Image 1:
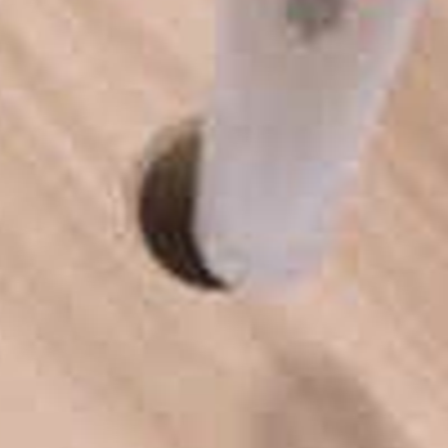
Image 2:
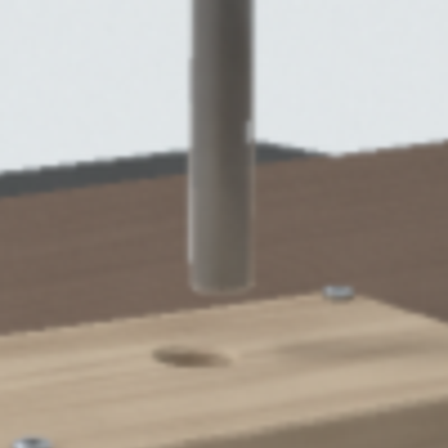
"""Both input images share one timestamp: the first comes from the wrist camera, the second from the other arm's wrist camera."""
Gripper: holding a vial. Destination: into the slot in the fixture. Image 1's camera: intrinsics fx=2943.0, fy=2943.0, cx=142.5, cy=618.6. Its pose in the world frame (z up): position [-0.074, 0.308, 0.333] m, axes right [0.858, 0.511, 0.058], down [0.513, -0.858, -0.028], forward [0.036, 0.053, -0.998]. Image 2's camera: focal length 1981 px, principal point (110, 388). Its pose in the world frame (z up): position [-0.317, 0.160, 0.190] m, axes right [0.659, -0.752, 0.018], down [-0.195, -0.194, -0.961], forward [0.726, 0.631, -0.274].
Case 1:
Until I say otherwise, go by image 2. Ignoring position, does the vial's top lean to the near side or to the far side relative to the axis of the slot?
Near side
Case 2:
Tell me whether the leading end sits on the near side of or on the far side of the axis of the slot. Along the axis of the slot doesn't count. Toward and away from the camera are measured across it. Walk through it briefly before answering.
Leading end at (221, 288), slot at (197, 356)
Gap along the axis ≈ 10.8 mm
Pushed straight in, it lands at (219, 353)
Its miss has a component of 3.3 px to the far side
Scale that way ≈ 1.6 px/mm
Offset = 3.3 / 1.6 = 2.1 mm
So: Far side
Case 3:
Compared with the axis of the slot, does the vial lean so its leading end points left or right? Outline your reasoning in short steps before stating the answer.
Leading end at (221, 288)
30 mm back along its center line: (221, 101)
If it were straight, that would be at (228, 99)
The difference has a component of 6.4 px left
At about 6.47 px/mm, that's 6.4 / 6.47 = 1.0 mm
Its top leans asin(1.0 / 30) = 2° that way, so its leading end points right
So: Right
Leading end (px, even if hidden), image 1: (265, 227)
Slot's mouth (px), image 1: (218, 208)
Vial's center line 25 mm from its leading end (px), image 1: (281, 155)
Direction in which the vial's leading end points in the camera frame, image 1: [0.00, 0.05, 1.00]
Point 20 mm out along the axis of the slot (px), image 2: (201, 233)
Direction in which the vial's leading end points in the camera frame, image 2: [0.02, 0.95, 0.32]
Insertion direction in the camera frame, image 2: [-0.02, 0.96, 0.27]
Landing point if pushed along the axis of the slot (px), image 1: (251, 249)
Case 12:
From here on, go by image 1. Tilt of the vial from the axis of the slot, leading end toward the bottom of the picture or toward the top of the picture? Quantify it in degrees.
1° down
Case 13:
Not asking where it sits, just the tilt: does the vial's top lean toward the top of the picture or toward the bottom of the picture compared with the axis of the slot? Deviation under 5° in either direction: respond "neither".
neither
